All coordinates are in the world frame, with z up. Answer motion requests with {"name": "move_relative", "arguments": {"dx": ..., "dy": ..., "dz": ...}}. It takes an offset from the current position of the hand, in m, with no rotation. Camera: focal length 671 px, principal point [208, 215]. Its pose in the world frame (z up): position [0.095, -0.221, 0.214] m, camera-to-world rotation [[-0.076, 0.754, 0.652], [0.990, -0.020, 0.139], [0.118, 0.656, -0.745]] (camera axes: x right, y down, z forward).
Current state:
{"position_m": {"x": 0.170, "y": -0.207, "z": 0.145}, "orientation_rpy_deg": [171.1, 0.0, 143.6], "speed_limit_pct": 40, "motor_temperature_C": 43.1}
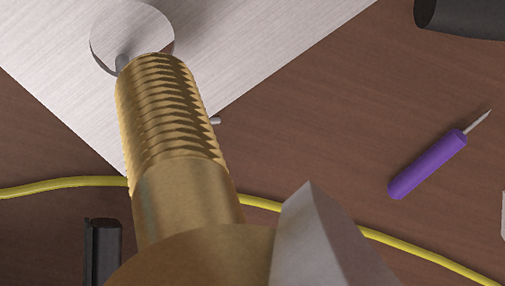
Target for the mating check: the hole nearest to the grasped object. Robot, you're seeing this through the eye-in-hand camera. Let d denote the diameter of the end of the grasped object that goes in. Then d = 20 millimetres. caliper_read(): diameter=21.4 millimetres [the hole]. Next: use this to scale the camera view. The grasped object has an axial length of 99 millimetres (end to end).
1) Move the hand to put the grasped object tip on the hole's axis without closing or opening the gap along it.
{"name": "move_relative", "arguments": {"dx": -0.005, "dy": -0.005, "dz": 0.000}}

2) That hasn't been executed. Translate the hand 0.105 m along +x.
{"name": "move_relative", "arguments": {"dx": 0.105, "dy": 0.000, "dz": 0.000}}
